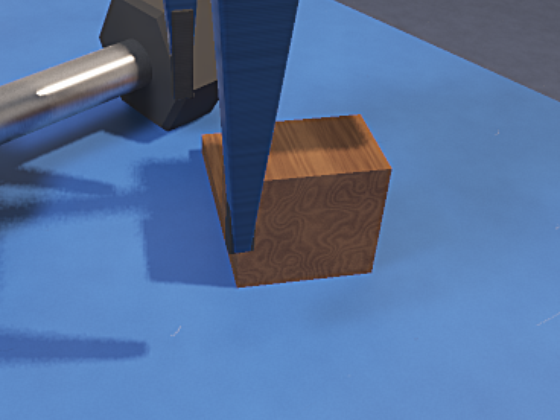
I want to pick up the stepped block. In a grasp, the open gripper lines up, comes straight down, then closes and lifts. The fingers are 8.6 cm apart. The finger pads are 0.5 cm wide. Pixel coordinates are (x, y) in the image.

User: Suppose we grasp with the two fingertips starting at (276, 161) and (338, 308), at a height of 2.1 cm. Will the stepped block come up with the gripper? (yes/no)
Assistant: yes
